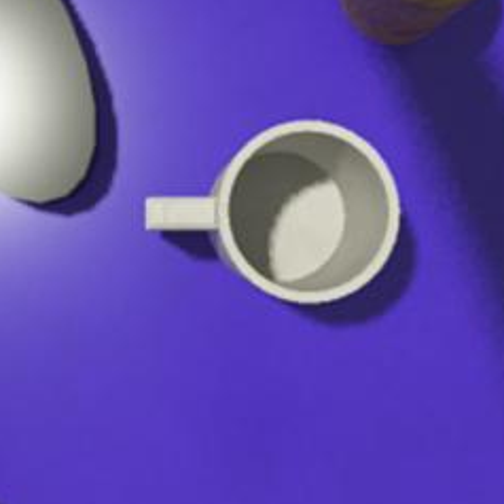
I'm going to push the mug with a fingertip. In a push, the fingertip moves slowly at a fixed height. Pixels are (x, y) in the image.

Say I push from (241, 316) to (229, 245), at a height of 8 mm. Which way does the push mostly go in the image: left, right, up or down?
up

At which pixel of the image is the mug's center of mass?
(274, 214)

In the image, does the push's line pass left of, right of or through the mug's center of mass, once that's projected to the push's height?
Left of it

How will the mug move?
It slides, and turns clockwise by about 15° (seen from above).
